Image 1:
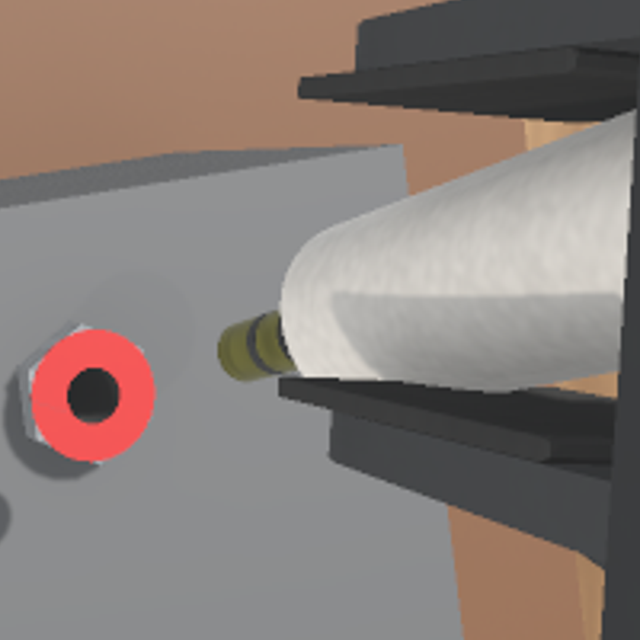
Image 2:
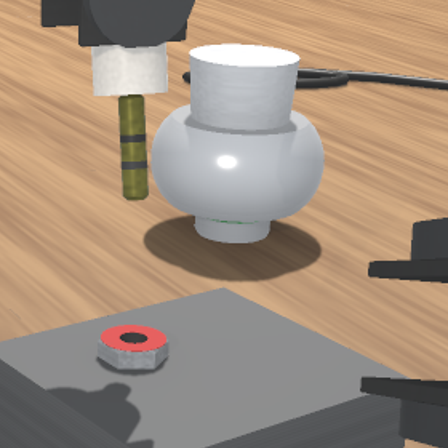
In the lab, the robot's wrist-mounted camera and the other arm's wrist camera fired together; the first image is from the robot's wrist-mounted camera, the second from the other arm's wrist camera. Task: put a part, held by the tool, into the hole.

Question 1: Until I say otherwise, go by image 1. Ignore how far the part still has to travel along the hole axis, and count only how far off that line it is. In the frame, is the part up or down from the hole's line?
It's up from the line in the frame.
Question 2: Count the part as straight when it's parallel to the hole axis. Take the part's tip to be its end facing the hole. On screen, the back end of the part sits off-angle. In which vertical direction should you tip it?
Down
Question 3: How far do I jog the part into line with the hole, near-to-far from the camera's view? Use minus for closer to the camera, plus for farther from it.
-1 mm
